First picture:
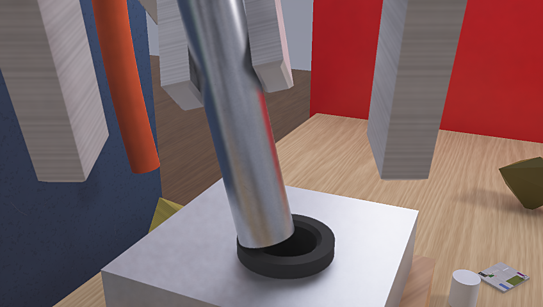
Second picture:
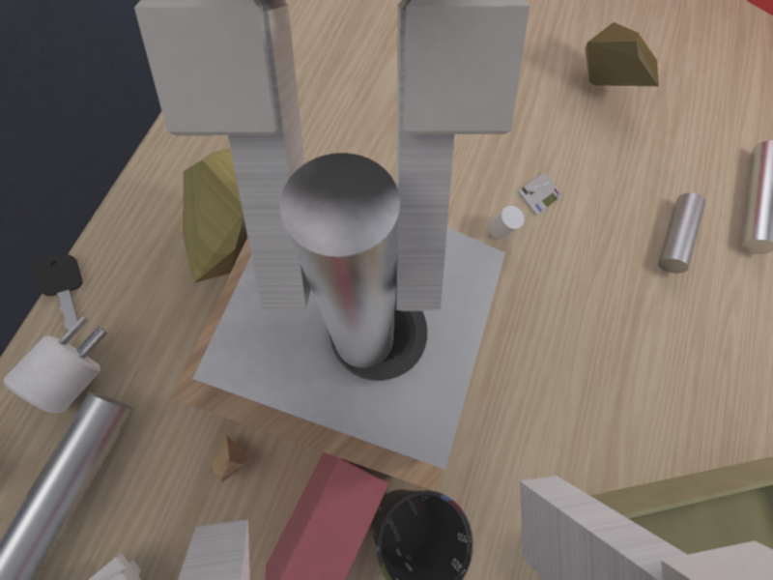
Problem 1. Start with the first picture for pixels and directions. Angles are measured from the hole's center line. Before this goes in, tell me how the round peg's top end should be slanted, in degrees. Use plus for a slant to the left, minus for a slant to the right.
-13°

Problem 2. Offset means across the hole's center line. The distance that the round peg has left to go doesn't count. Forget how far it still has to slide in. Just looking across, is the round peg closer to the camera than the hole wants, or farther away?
closer

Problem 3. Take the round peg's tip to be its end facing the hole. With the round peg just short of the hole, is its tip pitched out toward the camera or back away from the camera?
Out toward the camera

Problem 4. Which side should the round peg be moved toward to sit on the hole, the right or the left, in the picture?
right

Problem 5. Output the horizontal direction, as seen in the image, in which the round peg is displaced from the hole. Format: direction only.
left
